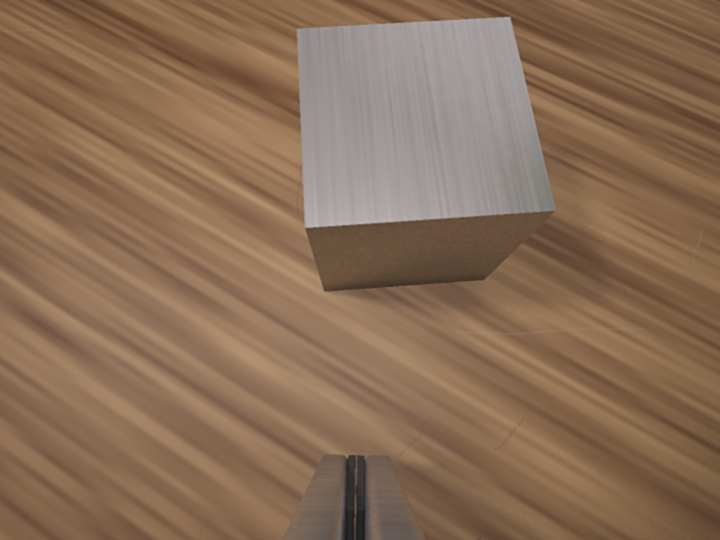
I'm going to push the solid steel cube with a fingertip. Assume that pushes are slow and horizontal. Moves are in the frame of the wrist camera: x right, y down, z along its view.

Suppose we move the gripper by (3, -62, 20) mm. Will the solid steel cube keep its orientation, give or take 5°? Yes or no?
No
